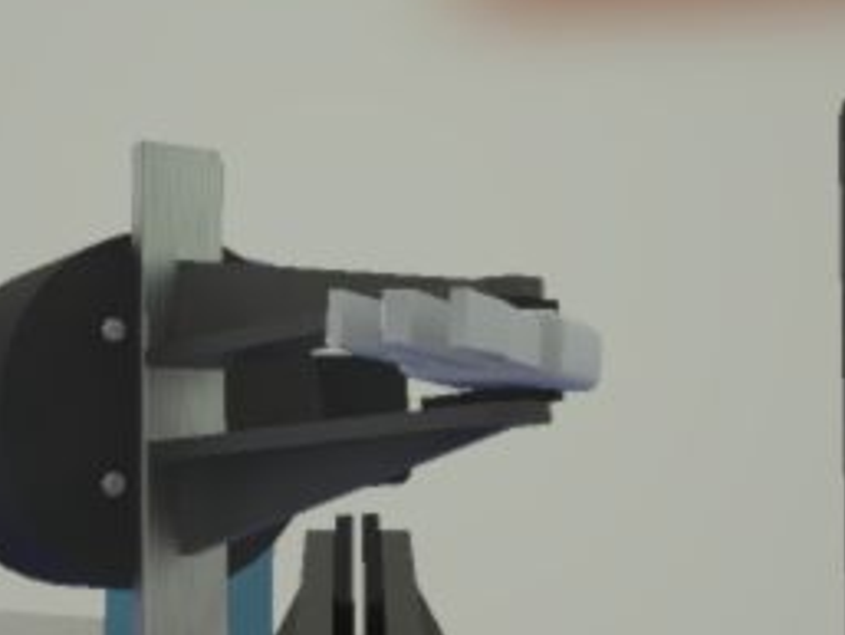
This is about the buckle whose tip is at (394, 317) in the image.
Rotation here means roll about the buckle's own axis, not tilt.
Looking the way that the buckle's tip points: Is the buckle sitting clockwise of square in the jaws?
no
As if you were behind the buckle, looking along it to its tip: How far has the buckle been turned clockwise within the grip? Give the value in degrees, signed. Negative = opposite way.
-5
